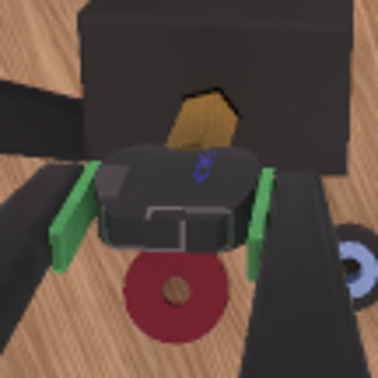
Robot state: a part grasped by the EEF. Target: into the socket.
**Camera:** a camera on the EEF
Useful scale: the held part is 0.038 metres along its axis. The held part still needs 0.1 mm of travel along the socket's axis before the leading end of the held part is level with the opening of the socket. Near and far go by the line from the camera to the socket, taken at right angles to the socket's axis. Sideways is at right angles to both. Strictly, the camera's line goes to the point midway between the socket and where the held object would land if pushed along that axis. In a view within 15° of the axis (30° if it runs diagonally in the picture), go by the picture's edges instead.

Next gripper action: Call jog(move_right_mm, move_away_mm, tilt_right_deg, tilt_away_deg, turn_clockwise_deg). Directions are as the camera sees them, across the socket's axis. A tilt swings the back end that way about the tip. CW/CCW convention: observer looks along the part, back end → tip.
jog(0.0, 0.0, 0, 0, 0)
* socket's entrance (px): (209, 115)
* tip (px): (209, 116)
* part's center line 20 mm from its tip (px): (188, 172)
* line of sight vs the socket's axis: 24°
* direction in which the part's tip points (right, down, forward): [0.03, -0.37, 0.93]
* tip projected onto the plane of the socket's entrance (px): (209, 115)
